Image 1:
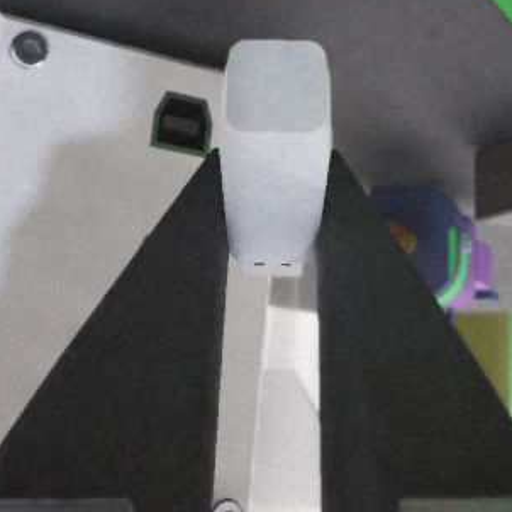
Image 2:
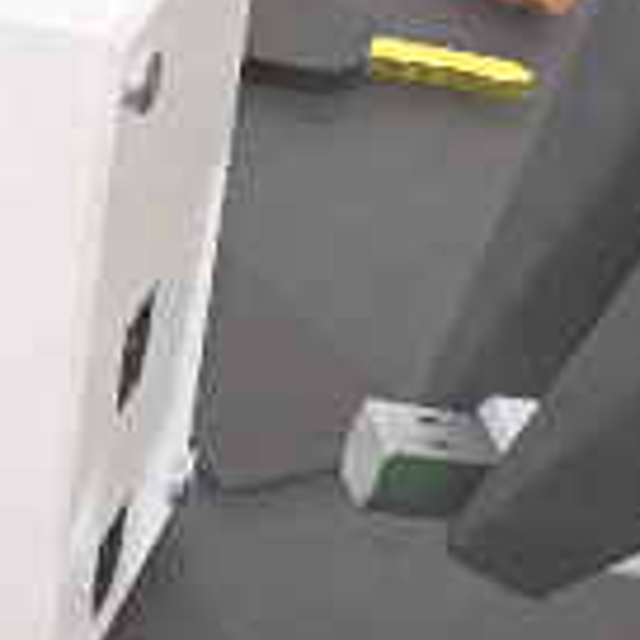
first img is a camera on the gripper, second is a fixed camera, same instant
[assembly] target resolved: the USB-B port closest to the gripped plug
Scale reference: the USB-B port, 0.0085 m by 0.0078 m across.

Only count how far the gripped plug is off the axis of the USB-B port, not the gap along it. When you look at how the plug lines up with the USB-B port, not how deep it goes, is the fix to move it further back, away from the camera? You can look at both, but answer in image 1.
No
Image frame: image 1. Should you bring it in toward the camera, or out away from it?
In toward the camera
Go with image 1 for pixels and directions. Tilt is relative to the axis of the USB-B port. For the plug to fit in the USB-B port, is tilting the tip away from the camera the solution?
No
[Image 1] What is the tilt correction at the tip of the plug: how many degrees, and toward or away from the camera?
26° toward the camera
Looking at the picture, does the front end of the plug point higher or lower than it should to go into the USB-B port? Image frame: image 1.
lower
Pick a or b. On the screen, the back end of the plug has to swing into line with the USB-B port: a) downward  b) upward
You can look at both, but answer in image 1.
a
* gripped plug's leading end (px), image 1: [272, 250]
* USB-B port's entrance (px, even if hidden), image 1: [164, 269]
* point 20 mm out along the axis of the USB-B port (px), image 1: [222, 257]
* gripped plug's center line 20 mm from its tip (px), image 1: [274, 195]
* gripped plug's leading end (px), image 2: [362, 457]
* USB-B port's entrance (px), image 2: [135, 351]
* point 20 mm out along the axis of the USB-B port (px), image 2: [345, 403]
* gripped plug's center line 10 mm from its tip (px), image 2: [463, 471]
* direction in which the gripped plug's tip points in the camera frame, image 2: [-0.95, -0.14, -0.27]
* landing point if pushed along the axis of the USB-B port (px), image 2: [114, 395]
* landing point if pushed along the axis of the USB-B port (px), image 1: [200, 264]
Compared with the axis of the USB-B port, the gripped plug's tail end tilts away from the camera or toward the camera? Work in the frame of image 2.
away
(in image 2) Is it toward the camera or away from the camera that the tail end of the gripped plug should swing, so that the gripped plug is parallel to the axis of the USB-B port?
toward
